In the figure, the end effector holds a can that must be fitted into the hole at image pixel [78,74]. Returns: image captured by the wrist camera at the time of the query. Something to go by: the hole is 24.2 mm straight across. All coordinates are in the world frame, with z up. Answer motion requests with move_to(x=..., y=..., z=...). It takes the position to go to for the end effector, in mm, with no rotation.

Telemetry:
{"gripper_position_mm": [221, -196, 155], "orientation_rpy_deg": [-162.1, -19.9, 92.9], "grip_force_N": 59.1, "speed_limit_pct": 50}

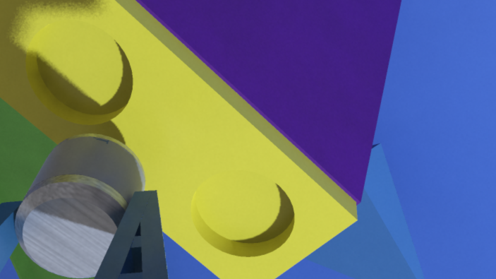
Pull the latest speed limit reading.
50%
